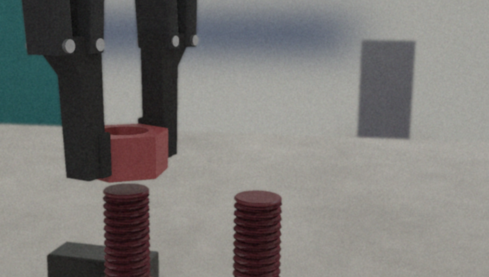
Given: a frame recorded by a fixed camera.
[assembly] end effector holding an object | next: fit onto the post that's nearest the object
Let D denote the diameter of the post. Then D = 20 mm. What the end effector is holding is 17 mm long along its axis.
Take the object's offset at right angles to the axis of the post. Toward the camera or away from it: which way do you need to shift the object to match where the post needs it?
Away
